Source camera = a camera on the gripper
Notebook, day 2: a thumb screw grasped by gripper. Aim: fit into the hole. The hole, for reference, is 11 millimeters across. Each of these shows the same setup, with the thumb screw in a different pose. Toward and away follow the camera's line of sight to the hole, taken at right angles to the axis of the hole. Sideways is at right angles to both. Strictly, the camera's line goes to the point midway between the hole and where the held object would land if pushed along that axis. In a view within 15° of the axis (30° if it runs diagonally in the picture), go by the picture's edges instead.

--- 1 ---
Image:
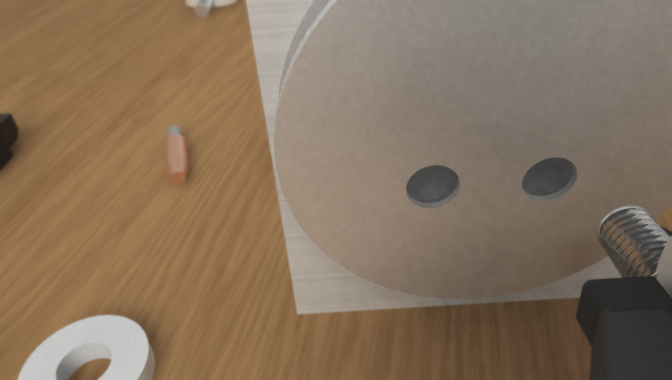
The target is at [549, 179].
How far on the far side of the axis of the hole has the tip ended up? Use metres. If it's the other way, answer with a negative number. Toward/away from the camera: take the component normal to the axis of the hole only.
0.005

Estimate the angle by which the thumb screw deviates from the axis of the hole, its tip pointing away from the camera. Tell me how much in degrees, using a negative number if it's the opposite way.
7.9
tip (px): [623, 226]
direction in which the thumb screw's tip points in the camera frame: [0.05, -0.50, 0.86]

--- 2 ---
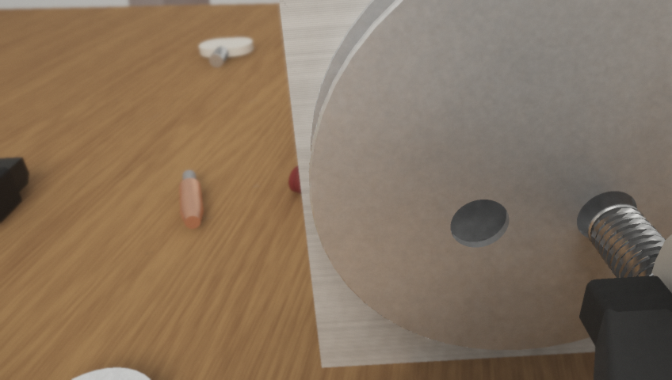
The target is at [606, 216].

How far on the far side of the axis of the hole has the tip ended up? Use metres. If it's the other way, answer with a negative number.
0.000

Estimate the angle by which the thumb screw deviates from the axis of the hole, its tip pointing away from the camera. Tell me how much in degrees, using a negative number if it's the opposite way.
0.0
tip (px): [614, 225]
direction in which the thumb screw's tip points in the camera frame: [-0.02, -0.52, 0.85]
